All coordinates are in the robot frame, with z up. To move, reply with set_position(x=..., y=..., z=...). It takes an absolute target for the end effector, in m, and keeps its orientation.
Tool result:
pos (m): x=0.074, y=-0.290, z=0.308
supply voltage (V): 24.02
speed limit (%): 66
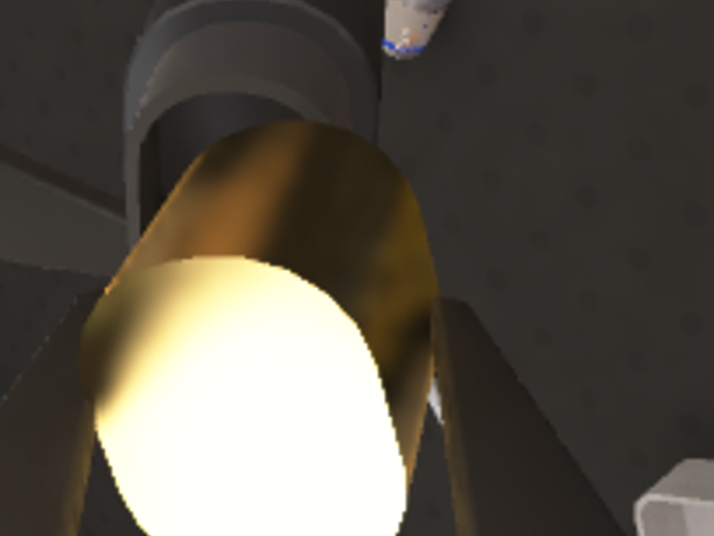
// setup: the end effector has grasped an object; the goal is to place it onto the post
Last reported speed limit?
66%
